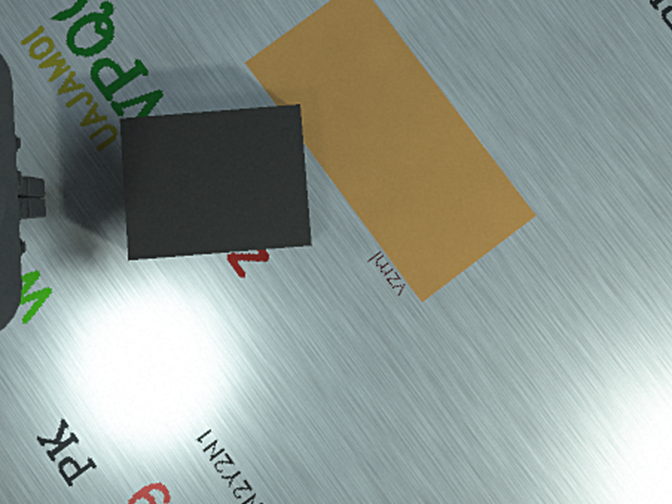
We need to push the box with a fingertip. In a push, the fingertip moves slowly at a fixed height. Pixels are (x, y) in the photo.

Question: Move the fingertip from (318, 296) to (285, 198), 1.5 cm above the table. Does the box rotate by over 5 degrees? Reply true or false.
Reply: true

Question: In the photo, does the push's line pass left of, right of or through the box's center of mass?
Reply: Right of it

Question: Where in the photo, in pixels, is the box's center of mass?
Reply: (217, 183)
